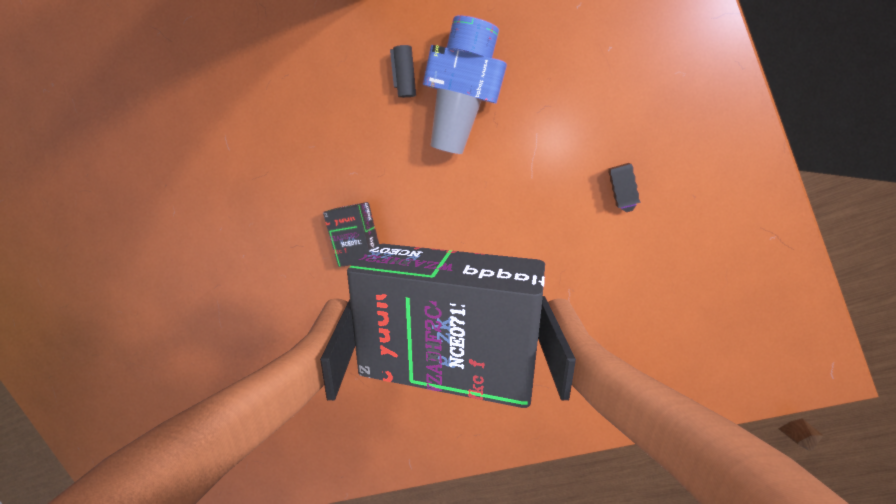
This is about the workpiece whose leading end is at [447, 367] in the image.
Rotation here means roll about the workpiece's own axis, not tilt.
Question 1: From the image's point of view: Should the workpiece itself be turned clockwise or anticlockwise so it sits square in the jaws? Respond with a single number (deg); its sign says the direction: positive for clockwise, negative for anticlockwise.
-15
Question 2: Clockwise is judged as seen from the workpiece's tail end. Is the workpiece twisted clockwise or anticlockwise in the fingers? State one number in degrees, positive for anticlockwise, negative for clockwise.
-15
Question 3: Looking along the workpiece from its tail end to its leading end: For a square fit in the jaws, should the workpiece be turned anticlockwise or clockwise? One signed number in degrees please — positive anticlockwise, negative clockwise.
15
